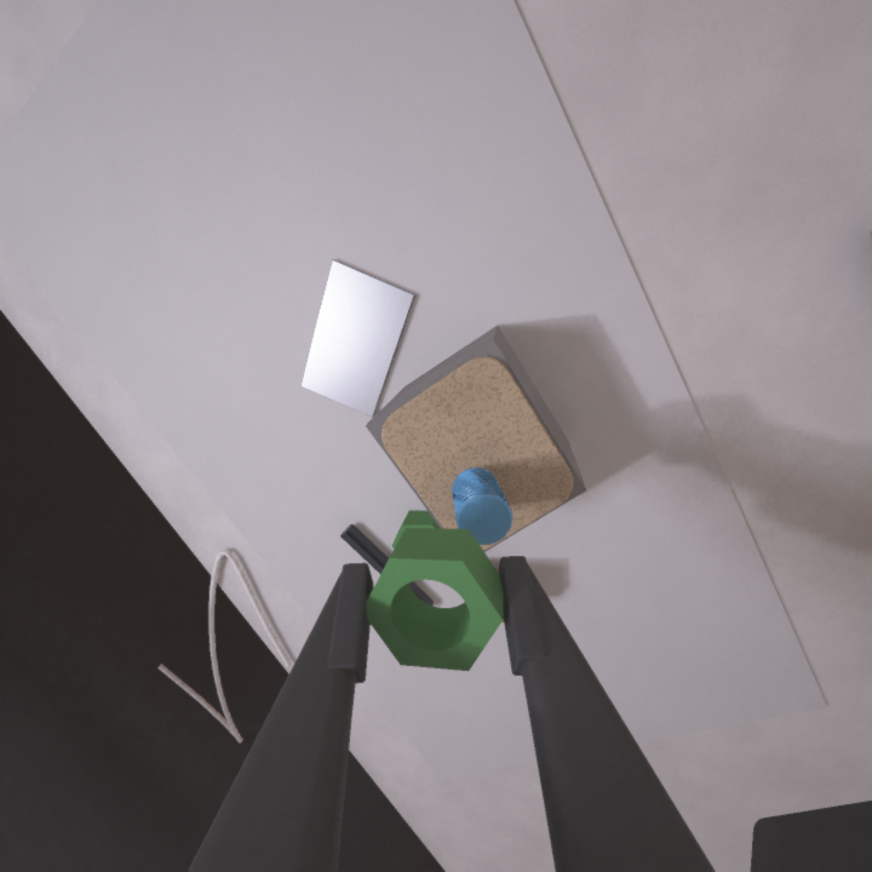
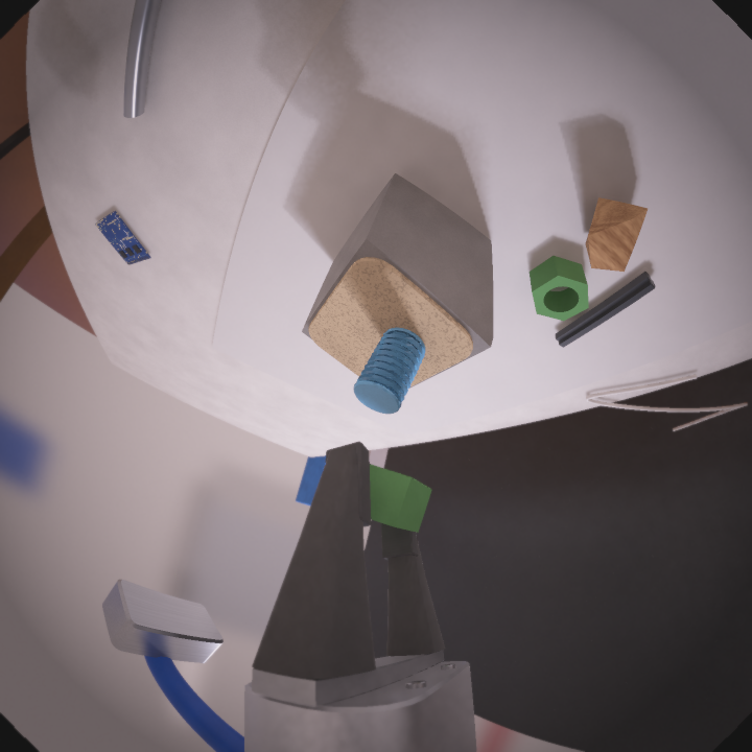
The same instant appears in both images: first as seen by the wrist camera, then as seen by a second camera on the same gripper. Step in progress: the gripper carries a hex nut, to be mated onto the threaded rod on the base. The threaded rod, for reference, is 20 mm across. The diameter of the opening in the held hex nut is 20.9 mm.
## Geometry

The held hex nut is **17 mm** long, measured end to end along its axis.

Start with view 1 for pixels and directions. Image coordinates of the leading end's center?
[440, 577]

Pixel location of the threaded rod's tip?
[485, 521]

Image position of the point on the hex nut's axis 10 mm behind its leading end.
[434, 598]

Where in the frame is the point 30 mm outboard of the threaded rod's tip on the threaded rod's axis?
[500, 570]

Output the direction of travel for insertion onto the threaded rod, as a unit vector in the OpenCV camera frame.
[-0.02, -0.24, 0.97]

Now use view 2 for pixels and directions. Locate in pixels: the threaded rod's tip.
[375, 399]

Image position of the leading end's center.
[384, 474]

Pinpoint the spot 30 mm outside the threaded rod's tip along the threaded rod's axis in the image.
[338, 469]

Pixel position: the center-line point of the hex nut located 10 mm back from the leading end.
[375, 499]

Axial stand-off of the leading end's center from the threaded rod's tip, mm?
21.8 mm

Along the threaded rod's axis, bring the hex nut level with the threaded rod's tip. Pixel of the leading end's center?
[406, 426]

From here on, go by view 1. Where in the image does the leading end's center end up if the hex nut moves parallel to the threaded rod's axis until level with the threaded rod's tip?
[438, 541]

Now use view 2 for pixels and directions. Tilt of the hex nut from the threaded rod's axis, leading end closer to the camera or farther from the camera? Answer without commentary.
closer

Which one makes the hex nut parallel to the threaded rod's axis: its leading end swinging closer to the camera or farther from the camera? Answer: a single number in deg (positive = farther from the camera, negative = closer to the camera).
9

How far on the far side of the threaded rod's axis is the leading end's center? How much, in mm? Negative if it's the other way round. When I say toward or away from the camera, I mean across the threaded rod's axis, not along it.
9.1

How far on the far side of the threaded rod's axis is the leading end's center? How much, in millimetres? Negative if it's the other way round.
9.1

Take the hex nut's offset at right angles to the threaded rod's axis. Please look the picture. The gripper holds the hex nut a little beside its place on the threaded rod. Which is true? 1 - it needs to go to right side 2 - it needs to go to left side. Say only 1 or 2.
2

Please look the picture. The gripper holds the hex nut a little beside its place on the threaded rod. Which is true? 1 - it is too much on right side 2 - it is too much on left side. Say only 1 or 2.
1

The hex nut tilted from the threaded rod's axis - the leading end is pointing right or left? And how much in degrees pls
6° left

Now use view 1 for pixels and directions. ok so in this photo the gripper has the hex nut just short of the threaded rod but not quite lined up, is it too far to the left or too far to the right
too far to the left

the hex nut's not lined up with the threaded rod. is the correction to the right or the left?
to the right
